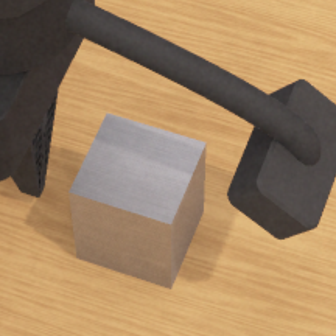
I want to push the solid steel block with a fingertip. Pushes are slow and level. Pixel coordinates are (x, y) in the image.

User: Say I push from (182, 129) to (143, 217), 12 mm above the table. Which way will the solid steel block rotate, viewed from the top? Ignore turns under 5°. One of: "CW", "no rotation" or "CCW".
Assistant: no rotation

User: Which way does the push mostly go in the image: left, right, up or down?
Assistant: down
